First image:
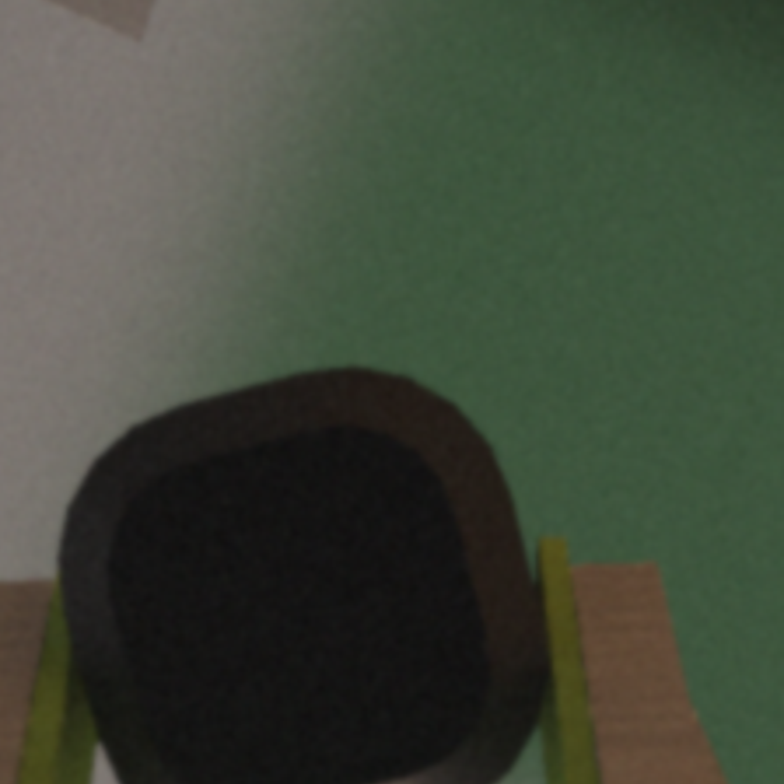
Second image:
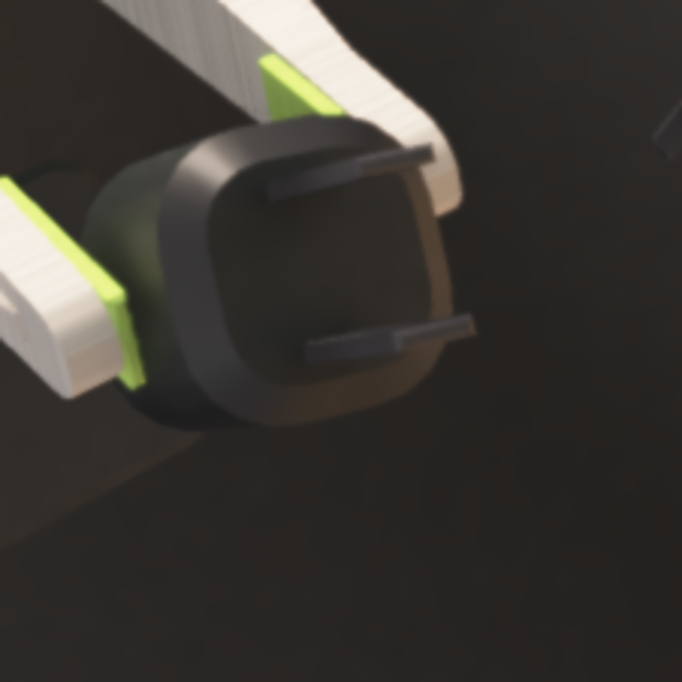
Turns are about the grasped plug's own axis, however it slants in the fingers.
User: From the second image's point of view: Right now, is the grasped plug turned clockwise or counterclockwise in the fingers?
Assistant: Clockwise

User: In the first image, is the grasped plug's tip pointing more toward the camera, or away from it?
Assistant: Away

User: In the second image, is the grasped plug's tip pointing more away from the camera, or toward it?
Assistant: Toward

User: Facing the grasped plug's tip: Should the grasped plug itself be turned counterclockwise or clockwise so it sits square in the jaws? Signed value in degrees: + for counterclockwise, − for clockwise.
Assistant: 13
